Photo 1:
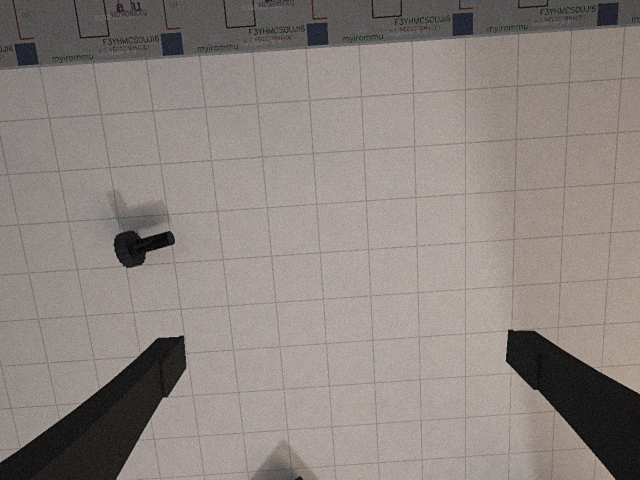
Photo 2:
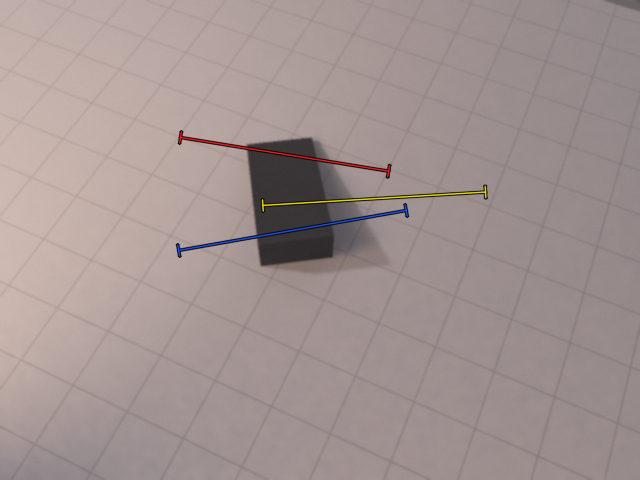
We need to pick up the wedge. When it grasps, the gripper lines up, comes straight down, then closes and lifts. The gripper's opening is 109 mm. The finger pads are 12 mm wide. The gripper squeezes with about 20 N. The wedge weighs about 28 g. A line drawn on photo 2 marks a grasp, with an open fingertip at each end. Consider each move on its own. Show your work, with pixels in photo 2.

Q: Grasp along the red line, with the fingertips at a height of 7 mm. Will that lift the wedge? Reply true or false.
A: Open fingertips: (180, 137) and (388, 171)
Way in: clear.
The fingers overlap it by 3 mm from their tips.
They meet a corner or a slope.
That's too steep for friction to hold.
Answer: false

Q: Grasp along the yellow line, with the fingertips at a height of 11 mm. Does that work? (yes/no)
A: Open fingertips: (262, 205) and (485, 192)
Way in: a finger hits the wedge at (261, 209).
Answer: no
